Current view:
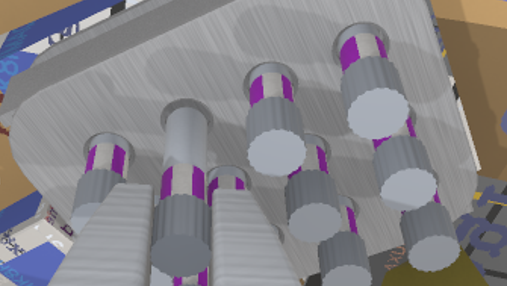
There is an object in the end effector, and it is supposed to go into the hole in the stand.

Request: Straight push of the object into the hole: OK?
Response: Yes. It's lined up and straight, so push it straight in.
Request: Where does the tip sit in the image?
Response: [186, 122]
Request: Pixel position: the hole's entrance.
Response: [187, 121]
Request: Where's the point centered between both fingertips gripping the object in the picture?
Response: [182, 213]
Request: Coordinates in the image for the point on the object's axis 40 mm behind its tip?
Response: [180, 255]
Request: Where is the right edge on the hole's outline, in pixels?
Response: [209, 122]
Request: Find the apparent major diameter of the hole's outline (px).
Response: 45 px
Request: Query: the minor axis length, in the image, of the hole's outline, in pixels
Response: 37 px
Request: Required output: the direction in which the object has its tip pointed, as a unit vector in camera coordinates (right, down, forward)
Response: [-0.02, -0.72, 0.69]
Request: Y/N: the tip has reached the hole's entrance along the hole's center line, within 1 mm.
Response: Yes
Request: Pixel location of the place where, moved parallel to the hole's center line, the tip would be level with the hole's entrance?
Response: [186, 122]
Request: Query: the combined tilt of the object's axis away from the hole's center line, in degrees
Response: 0°
